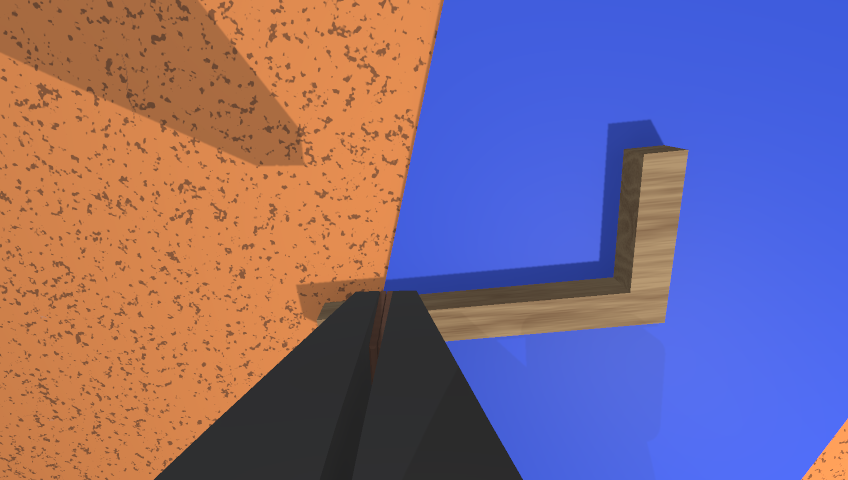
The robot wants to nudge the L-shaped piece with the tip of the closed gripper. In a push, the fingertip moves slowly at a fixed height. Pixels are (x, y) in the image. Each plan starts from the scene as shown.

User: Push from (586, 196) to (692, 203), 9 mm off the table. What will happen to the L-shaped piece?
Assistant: It slides, and turns clockwise by about 15° (seen from above).

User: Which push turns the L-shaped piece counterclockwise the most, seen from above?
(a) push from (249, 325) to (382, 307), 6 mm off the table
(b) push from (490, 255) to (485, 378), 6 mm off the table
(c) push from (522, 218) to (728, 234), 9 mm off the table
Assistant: (b)

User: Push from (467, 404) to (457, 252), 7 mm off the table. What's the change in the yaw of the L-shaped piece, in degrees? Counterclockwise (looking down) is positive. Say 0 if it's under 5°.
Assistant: -31

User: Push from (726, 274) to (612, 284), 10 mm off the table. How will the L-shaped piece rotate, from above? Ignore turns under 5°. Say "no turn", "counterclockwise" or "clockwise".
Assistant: no turn

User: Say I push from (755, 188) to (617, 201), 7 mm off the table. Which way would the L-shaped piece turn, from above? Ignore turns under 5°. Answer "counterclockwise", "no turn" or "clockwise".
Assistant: counterclockwise

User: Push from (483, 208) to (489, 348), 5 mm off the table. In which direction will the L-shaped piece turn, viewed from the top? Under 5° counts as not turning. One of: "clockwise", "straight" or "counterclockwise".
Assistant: counterclockwise

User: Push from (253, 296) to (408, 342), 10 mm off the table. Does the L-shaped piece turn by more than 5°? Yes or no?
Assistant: Yes

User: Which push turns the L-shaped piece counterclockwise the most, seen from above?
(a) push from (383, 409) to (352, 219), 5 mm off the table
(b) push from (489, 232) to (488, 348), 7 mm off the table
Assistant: (b)

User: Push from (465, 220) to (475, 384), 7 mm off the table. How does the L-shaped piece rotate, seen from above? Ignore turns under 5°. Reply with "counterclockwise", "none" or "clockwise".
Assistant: counterclockwise

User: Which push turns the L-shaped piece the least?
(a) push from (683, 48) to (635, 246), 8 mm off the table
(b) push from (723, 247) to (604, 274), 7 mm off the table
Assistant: (b)

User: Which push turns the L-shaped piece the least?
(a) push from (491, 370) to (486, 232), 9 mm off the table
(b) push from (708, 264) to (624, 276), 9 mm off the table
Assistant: (b)
